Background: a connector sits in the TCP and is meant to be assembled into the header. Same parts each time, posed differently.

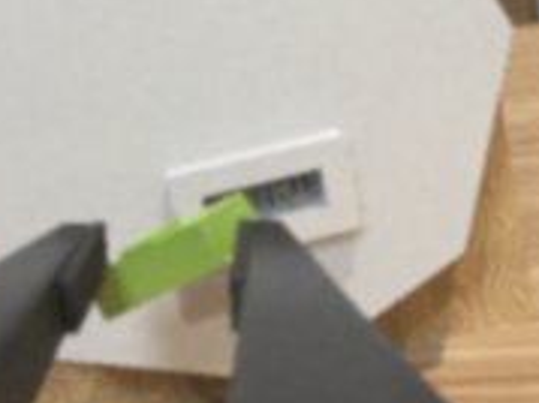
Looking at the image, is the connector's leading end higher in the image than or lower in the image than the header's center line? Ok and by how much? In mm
1.9 mm lower

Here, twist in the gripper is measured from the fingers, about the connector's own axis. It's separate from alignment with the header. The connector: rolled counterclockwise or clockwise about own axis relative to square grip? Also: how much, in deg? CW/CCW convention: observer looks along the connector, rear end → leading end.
30.0° counterclockwise

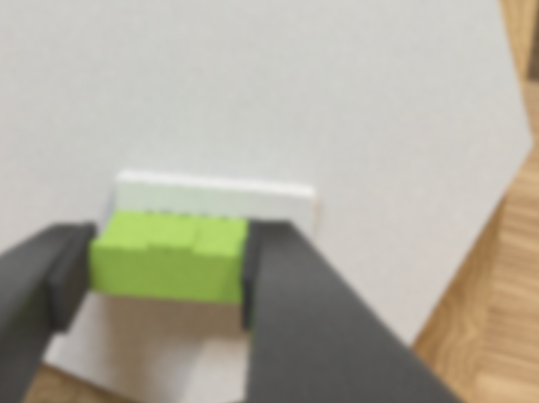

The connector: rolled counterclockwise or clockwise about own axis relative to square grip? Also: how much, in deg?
5.7° clockwise

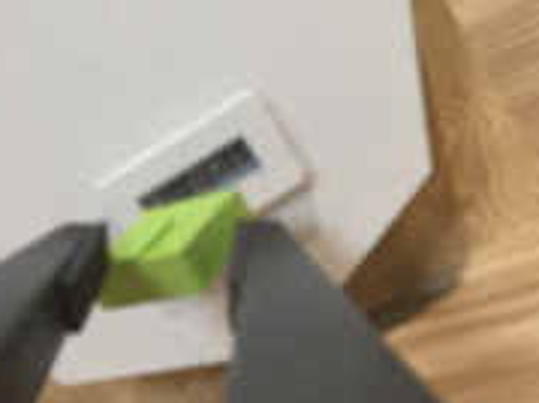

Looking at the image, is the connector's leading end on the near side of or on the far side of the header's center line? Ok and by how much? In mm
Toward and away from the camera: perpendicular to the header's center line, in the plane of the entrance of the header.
1.9 mm to the far side

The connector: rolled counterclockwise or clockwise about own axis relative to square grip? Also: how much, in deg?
30.6° counterclockwise

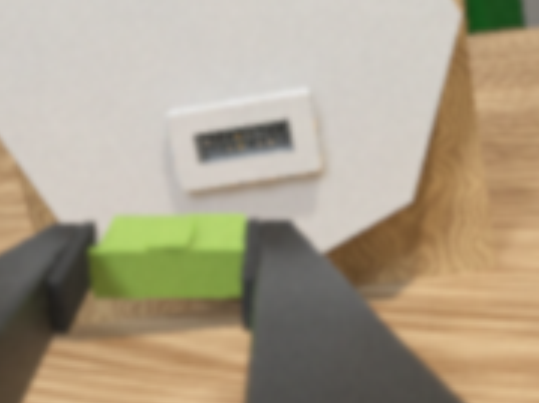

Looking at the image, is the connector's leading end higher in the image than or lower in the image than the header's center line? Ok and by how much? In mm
2.7 mm lower

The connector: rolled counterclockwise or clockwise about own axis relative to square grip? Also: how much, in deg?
0.0°

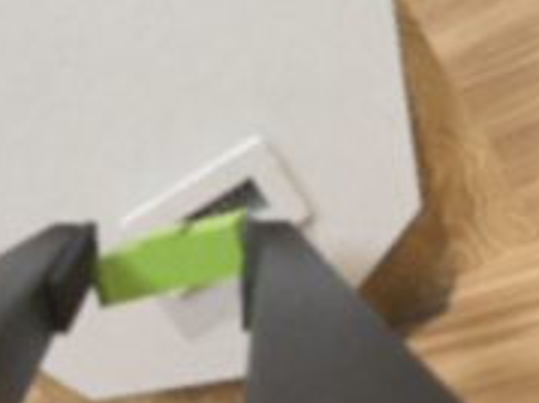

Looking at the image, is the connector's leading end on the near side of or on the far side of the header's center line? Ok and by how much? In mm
4.6 mm to the near side

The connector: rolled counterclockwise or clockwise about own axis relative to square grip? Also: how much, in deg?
14.2° counterclockwise

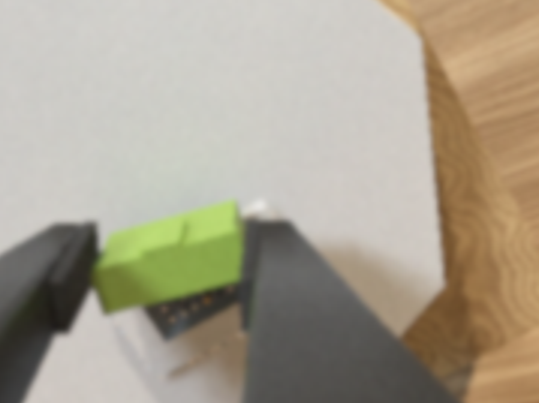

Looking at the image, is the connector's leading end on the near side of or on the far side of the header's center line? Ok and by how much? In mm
10.1 mm to the near side

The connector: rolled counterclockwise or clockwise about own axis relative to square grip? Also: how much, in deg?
14.5° counterclockwise

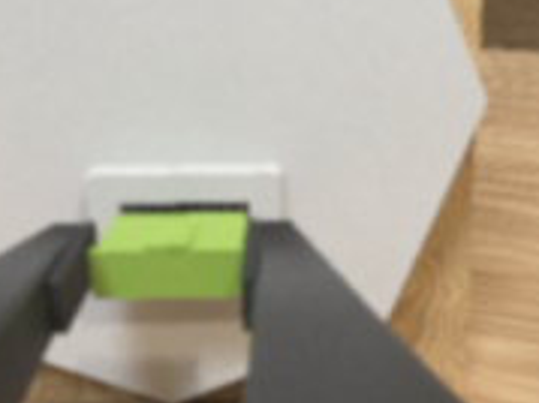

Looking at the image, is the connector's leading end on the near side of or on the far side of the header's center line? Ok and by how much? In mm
0.0 mm

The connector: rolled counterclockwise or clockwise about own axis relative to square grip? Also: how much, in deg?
0.0°

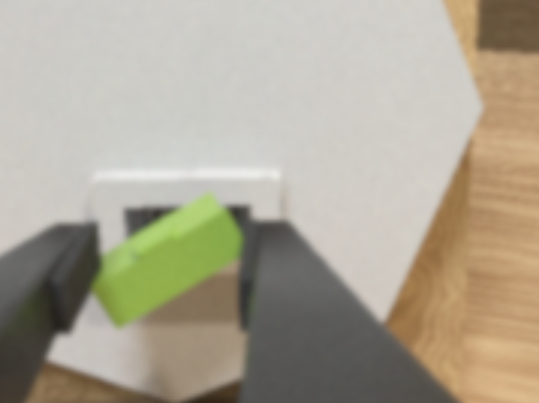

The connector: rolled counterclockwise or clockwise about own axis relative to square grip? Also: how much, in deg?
28.2° counterclockwise
